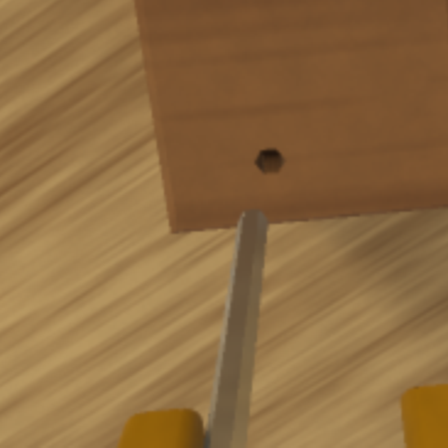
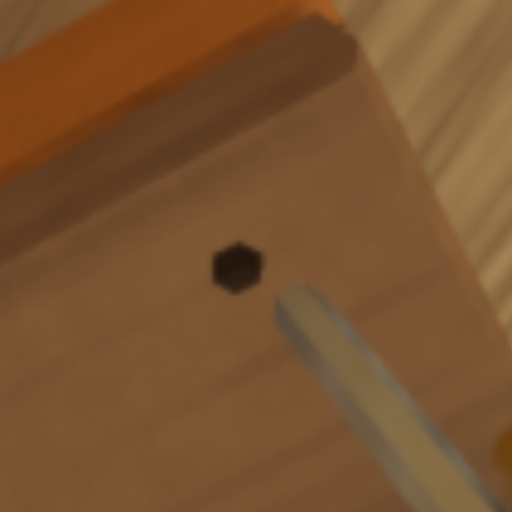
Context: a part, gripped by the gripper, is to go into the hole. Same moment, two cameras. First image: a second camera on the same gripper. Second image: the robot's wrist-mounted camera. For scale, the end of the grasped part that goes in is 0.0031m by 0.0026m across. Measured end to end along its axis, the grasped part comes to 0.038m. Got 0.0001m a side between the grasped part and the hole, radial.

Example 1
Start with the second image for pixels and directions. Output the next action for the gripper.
Shift the part 1.0 mm to the left and 1.0 mm toward the bottom of the picture. Then guide it straight in.
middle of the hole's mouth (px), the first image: (270, 161)
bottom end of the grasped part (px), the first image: (253, 220)
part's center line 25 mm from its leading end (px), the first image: (229, 407)
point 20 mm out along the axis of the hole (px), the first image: (261, 280)
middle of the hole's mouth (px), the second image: (237, 268)
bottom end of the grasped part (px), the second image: (297, 307)
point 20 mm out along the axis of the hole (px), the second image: (325, 390)
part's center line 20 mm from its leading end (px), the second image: (421, 462)
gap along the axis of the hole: 10.2 mm
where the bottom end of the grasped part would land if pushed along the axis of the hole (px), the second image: (255, 252)
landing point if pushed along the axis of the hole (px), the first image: (258, 165)
